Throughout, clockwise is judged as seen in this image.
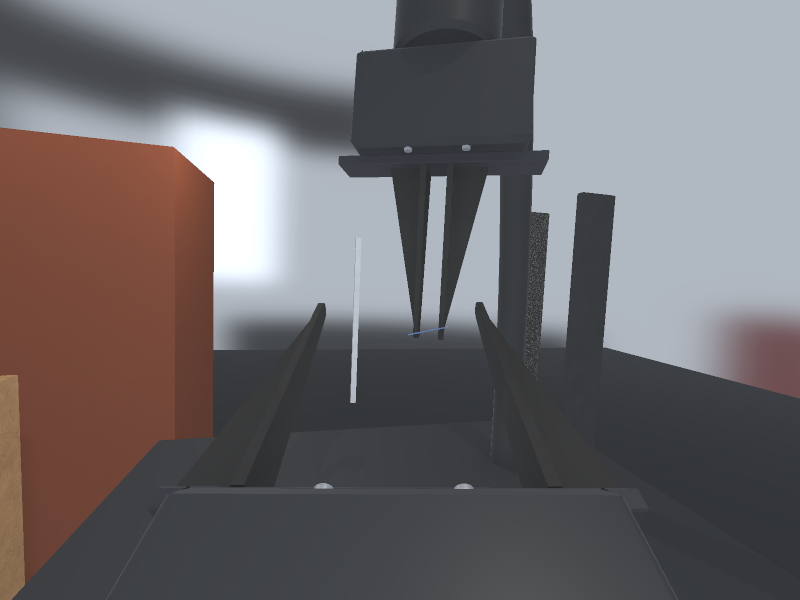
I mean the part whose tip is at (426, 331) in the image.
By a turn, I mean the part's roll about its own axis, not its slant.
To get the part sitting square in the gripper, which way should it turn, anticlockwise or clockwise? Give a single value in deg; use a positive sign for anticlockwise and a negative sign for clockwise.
-15
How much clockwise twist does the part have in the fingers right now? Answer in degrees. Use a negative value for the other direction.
-15
